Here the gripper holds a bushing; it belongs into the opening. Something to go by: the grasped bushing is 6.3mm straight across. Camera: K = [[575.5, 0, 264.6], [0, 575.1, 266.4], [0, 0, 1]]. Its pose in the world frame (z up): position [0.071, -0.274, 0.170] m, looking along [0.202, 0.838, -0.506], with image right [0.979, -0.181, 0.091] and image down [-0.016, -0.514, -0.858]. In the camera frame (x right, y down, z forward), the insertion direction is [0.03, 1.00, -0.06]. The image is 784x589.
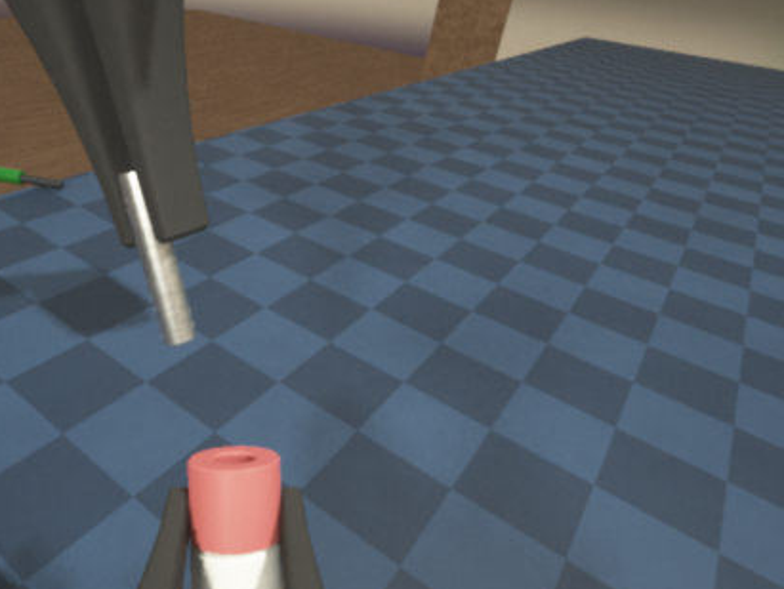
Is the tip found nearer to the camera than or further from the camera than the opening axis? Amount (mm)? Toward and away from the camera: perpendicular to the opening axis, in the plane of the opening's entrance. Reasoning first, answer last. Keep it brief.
Tip at (180, 338), opening at (234, 457)
Gap along the axis ≈ 23.9 mm
Pushed straight in, it lands at (182, 470)
Its miss has a component of 10.5 px nearer to the camera
Scale that way ≈ 1.47 px/mm
Offset = 10.5 / 1.47 = 7.1 mm
So: nearer, 7.1 mm

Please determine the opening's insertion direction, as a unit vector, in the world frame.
[0.00, -0.57, -0.82]

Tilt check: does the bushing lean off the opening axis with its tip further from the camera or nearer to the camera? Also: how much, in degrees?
further, 12°

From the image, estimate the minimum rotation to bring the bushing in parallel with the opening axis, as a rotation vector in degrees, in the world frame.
[-11, 11, -8]

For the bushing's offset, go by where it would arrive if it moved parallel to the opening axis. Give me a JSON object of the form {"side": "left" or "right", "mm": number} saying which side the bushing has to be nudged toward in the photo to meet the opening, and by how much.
{"side": "right", "mm": 9.6}

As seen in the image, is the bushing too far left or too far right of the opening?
Too far left

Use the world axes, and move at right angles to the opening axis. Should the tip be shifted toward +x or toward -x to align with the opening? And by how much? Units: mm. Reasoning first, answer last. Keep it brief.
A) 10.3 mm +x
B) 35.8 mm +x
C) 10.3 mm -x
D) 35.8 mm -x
Move to the right ≈ 9.6 mm, along [1.00, -0.08, 0.06]
Move further from the camera ≈ 7.1 mm, along [0.10, 0.82, -0.57]
x: 9.6 × 1.0 + 7.1 × 0.1 = 10.3 mm
So: A

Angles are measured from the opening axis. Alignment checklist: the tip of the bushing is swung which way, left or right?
right

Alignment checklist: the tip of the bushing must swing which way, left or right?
left

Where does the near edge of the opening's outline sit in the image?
(235, 463)

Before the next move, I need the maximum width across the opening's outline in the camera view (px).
44 px

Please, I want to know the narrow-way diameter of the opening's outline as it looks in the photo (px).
12 px

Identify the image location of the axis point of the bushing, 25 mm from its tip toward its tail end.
(144, 206)

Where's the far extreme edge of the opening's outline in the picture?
(232, 451)

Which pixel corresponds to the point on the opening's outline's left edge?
(212, 458)

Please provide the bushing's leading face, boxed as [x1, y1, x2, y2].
[163, 332, 196, 345]

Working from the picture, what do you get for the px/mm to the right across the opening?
5.1

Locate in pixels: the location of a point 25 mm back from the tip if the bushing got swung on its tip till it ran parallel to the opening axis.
(177, 204)

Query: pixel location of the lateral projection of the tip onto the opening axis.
(230, 334)
